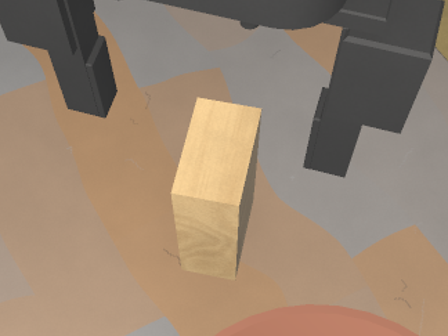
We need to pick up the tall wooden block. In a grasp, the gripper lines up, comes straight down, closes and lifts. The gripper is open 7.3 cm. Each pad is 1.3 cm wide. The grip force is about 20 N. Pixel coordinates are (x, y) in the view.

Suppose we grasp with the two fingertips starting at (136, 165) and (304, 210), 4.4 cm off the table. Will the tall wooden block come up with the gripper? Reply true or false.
true
